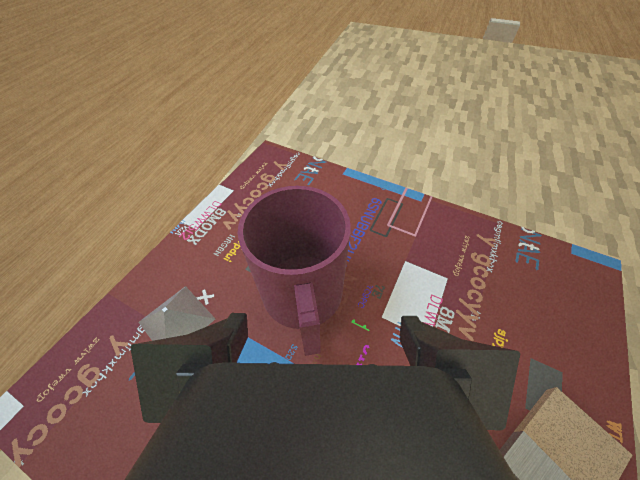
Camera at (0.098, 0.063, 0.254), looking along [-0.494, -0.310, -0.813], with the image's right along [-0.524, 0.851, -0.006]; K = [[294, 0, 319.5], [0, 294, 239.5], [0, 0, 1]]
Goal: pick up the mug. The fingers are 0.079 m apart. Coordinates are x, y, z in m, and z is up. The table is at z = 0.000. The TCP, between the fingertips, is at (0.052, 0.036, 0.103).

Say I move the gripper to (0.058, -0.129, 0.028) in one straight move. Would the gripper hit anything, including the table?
Yes.

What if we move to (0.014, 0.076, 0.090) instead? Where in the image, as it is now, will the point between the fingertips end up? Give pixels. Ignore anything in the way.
(417, 314)

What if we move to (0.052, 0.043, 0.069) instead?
(332, 351)
